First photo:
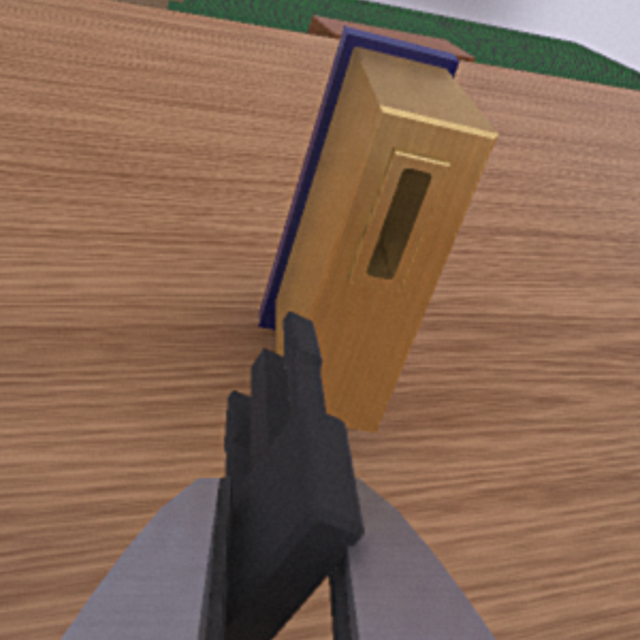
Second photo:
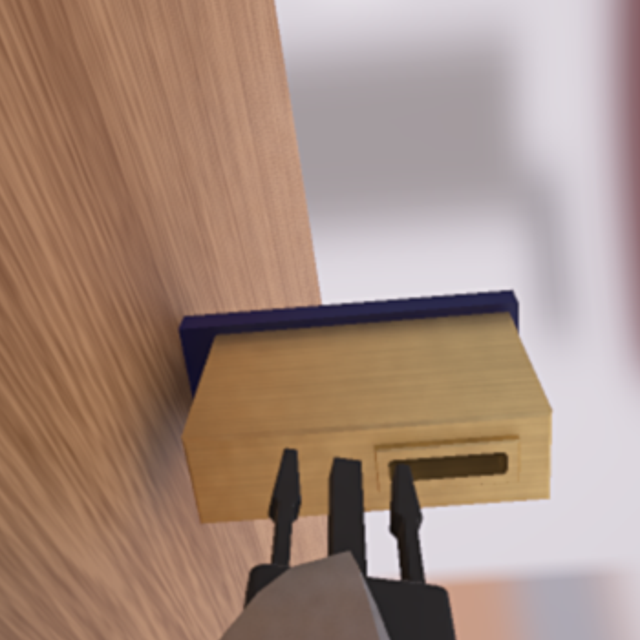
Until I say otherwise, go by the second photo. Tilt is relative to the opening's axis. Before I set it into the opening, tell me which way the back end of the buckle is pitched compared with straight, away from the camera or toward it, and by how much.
Away from the camera by 2°
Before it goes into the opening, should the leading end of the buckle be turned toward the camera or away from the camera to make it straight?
away
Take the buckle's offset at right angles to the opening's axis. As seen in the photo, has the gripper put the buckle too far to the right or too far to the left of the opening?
It has put it too far to the left.
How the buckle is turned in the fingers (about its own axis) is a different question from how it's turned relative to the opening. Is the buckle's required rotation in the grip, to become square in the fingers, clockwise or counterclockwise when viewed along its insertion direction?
Counterclockwise
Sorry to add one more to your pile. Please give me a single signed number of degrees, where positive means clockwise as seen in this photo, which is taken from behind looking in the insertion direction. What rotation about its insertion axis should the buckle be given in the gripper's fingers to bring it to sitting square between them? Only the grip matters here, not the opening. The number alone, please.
-31
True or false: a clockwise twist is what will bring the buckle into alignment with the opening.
False
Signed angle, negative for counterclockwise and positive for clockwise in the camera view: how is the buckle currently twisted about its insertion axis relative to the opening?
16°
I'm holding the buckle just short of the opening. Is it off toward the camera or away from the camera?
It's off toward the camera.
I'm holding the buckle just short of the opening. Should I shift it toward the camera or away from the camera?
I should shift it away from the camera.
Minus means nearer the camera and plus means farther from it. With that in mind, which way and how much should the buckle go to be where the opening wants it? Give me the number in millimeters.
+23.8 mm
